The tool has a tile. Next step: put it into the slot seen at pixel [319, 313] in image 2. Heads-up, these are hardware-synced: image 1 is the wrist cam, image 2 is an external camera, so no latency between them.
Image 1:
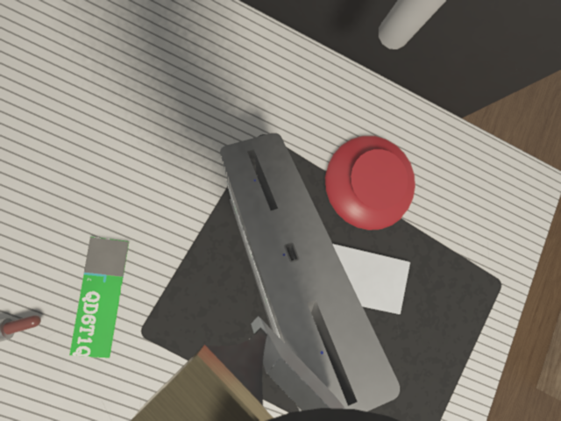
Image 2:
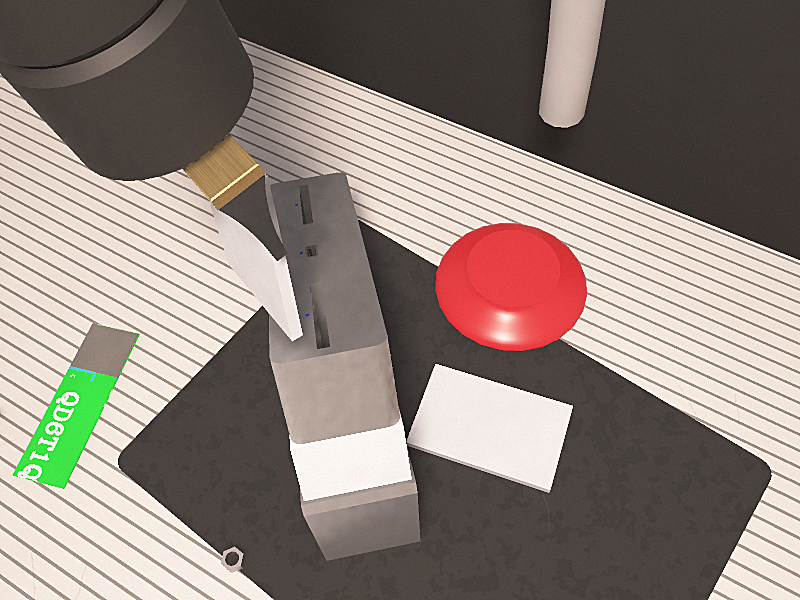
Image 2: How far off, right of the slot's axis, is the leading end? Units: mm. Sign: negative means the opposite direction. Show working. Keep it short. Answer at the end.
Leading end at (264, 298), slot at (319, 313)
Gap along the axis ≈ 12.7 mm
Pushed straight in, it lands at (269, 320)
Its miss has a component of 49.9 px left
Scale that way ≈ 2.02 px/mm
Offset = 49.9 / 2.02 = 24.7 mm
Final answer: -24.7
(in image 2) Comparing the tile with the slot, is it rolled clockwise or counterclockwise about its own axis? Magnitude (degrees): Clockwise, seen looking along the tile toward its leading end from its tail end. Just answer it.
26° counterclockwise
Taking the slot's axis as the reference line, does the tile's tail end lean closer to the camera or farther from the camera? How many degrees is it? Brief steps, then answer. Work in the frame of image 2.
If it were straight, the tile would be seen about 60° from end-on
It's seen about 41° from end-on
Its tail end leans 60 - 41 = 19° closer to the camera, so its leading end points farther from the camera
Final answer: 19° closer
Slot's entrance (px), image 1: (330, 349)
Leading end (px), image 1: (292, 358)
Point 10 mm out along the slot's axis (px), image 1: (332, 347)
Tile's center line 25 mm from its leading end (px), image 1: (300, 371)
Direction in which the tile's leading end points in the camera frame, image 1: [-0.14, 0.20, 0.97]
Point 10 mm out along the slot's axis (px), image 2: (315, 296)
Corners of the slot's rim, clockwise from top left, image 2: (309, 283), (321, 281), (330, 346), (316, 349)
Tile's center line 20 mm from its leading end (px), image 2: (257, 271)
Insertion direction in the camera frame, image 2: [0.12, 0.84, 0.52]
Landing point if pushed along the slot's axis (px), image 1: (291, 360)
